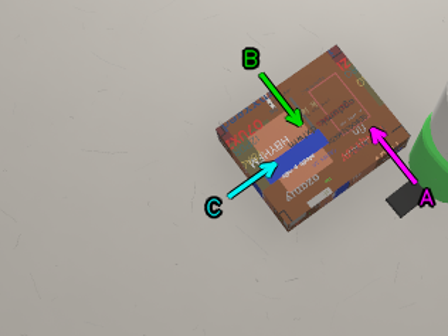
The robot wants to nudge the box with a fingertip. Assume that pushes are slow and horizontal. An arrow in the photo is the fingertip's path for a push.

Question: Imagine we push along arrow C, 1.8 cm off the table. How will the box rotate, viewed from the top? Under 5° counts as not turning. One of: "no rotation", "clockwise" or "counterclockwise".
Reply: no rotation
